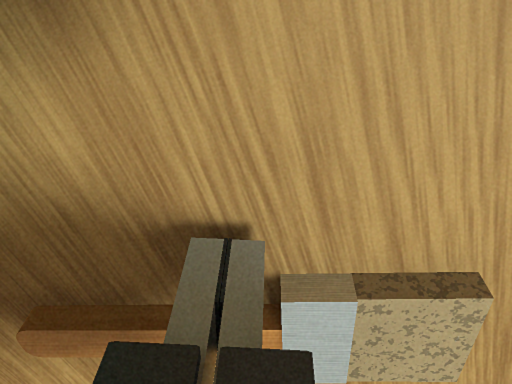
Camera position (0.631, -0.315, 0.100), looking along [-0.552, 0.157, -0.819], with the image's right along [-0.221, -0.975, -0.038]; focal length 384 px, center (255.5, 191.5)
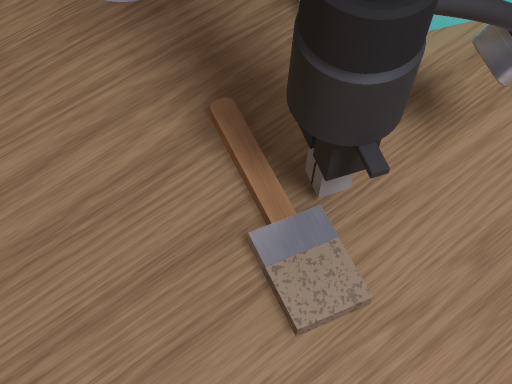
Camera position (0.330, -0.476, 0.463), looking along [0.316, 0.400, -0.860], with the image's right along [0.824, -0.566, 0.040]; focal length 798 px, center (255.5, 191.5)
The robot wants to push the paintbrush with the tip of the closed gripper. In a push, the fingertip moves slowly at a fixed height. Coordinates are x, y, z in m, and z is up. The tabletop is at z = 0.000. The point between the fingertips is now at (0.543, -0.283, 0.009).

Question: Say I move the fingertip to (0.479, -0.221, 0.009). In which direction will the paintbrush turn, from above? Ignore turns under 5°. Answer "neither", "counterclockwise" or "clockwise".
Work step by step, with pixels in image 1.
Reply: The push goes from (228, 263) to (132, 380).
In image 1, it goes mostly down.
The center of mass is at (288, 331). Projected to the push's height, it's at (288, 337).
The push's line passes left of the center of mass.
Pushing down, left of the center of mass, turns it counterclockwise.
Answer: counterclockwise

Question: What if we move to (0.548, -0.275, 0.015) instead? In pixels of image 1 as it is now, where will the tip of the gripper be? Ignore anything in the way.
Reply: (197, 270)

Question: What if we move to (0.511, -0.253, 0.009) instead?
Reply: (177, 329)

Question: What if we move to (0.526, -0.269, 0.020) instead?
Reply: (199, 328)

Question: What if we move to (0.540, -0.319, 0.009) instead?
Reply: (339, 254)

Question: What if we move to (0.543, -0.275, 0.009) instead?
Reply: (208, 266)
